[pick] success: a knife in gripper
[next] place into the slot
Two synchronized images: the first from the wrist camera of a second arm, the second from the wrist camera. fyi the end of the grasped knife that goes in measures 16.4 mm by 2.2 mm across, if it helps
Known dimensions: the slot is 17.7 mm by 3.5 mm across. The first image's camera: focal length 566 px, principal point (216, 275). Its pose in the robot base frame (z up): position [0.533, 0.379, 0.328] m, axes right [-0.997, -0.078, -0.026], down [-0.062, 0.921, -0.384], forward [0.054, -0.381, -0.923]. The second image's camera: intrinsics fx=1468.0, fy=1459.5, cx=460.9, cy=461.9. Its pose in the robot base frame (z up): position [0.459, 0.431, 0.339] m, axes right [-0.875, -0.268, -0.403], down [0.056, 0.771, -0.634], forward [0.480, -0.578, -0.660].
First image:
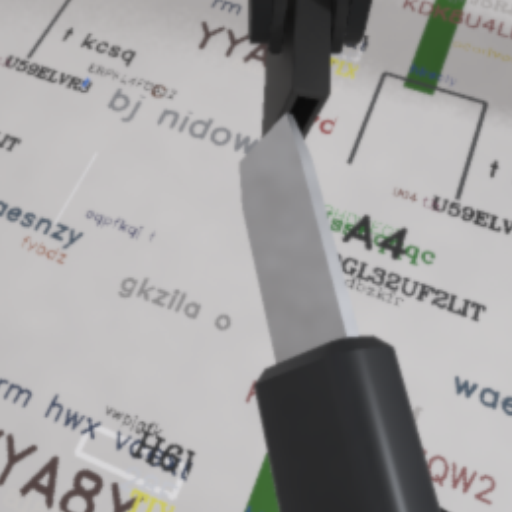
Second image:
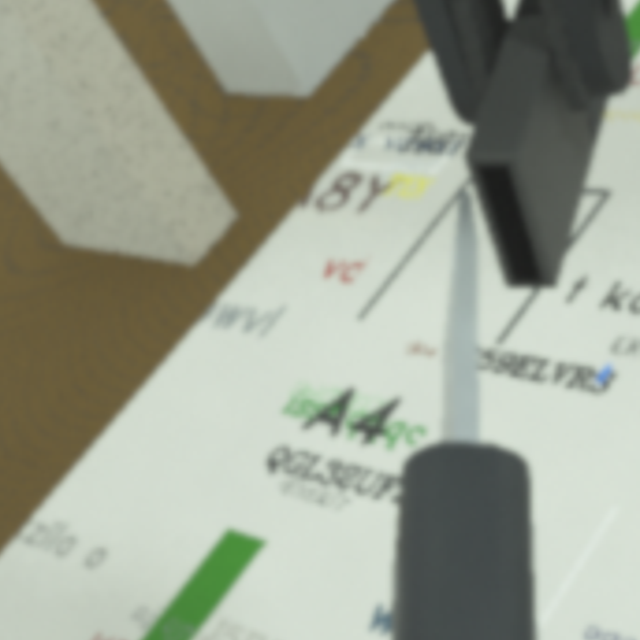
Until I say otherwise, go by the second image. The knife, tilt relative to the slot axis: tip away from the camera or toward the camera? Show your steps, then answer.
If it were straight, the knife would be seen about 50° from end-on
It's seen about 43° from end-on
Its back end leans 50 - 43 = 7° toward the camera, so its tip points away from the camera
So: Away
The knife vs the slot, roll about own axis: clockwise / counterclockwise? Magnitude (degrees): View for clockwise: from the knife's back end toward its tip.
19 degrees clockwise
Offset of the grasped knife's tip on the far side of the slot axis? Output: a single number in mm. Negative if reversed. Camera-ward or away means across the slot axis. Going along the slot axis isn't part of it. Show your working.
The second image: tip at (459, 242), slot at (511, 227)
The first image: tip at (263, 139), slot at (291, 130)
Let g be the gap along the axis, d the offset away from the second image's camera, and s the offset to the right in the second image
s ≈ -4.7 mm
In the second image it looks 3.1 mm out along the axis: 0.75 g + 0.66 d + 0.01 s = 3.1
In the first image it looks -4.4 mm across the axis (right is positive): -0.65 d + 0.76 s = -4.4
Solving: g = 3.1 mm, d = 1.3 mm
So: +1.3
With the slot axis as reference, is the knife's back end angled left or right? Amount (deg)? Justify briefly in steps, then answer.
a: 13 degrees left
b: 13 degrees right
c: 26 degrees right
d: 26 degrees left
Tip at (459, 242)
30 mm back along its center line: (459, 465)
If it were straight, that would be at (382, 474)
The difference has a component of 70.4 px right
At about 10.77 px/mm, that's 70.4 / 10.77 = 6.5 mm
Its back end leans asin(6.5 / 30) = 13° that way, so its tip points left
So: b
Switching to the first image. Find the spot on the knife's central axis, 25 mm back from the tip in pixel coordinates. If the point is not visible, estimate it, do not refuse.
(299, 288)
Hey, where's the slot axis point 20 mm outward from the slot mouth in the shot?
(287, 243)
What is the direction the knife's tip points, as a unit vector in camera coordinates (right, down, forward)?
[-0.18, -0.93, 0.30]
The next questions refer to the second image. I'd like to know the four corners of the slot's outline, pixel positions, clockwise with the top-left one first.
(476, 165), (508, 165), (543, 283), (513, 283)
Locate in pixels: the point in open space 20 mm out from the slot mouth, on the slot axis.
(465, 374)
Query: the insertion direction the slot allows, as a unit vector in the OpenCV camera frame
[0.24, -0.81, 0.53]
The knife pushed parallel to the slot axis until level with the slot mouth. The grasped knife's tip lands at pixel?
(466, 220)
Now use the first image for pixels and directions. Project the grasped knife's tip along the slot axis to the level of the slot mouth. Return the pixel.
(264, 122)
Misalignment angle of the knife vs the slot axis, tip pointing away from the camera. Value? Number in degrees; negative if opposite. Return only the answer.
-2
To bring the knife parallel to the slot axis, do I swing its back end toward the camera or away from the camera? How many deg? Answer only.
2 degrees toward
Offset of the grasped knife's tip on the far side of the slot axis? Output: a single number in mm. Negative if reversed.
-2.0
